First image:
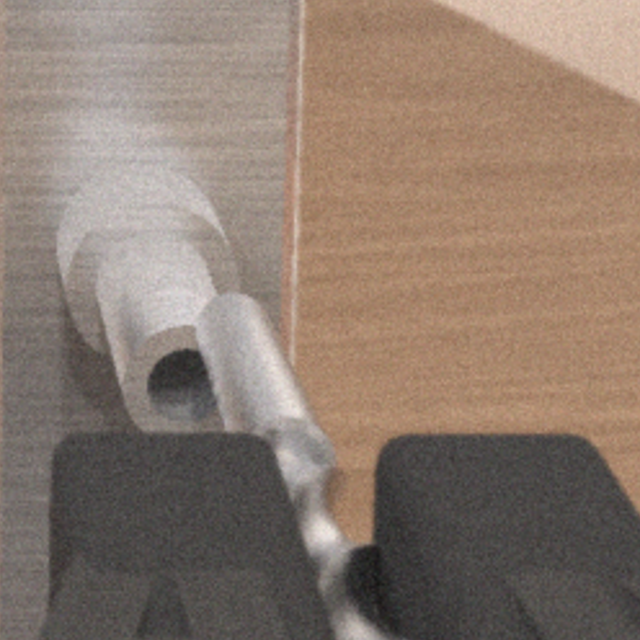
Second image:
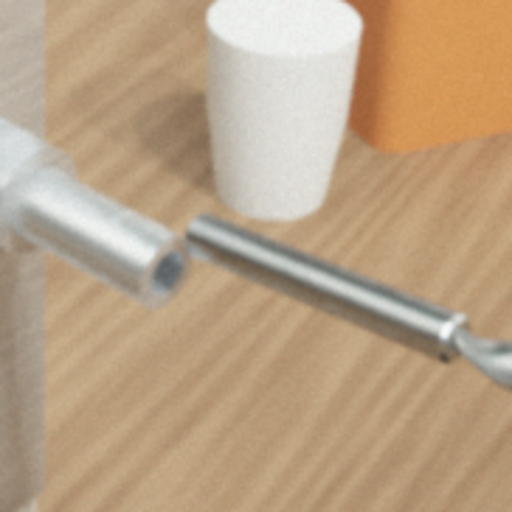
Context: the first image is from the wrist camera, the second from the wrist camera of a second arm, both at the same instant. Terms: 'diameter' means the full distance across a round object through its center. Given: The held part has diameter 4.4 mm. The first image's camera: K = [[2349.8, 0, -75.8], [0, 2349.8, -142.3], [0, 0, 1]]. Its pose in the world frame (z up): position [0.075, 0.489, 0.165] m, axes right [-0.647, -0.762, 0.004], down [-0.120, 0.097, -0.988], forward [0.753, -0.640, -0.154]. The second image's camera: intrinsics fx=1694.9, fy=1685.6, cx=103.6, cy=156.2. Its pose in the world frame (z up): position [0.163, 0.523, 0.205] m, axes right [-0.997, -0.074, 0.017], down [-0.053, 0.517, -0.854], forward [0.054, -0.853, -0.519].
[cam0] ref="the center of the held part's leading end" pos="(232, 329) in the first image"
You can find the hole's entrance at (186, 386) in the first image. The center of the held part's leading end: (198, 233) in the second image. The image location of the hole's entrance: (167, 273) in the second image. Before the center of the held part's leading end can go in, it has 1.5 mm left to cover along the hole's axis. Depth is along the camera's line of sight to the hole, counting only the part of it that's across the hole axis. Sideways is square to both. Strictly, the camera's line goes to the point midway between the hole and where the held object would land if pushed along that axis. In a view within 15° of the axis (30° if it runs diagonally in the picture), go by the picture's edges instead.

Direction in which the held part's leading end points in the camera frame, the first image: [0.04, -0.01, 1.00]
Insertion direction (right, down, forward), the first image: [-0.02, -0.15, 0.99]
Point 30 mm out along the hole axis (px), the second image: (434, 419)
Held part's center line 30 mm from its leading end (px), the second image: (462, 342)
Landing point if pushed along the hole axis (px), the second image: (186, 227)
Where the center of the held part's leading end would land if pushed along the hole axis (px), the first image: (229, 320)
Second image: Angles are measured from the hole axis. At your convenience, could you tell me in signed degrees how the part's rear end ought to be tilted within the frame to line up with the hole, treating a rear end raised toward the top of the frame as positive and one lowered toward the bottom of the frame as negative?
-4°
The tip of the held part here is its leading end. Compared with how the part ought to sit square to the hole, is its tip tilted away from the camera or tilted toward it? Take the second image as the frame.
Away from the camera
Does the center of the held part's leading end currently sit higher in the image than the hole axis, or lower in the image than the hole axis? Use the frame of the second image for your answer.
Higher
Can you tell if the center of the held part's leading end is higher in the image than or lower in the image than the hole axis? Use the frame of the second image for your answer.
Higher
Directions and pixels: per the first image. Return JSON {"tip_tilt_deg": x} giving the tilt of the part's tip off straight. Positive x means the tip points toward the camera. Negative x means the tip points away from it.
{"tip_tilt_deg": -9}
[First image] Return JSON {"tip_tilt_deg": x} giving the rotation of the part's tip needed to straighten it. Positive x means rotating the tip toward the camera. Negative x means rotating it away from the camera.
{"tip_tilt_deg": 9}
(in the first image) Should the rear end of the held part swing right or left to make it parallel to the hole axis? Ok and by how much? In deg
0 degrees
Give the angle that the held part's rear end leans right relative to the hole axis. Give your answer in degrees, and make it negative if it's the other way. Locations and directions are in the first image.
0
